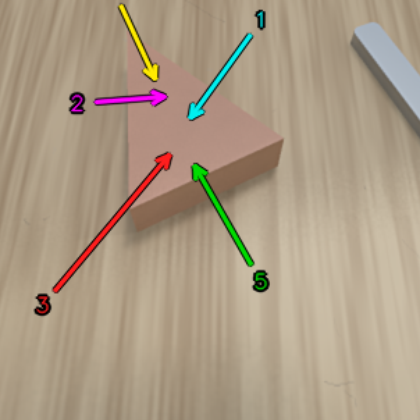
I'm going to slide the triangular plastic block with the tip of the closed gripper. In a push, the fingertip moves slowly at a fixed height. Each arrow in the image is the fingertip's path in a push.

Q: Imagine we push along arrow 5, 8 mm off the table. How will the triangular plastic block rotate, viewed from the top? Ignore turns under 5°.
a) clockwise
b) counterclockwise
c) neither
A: c

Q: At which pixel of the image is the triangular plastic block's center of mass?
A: (180, 134)
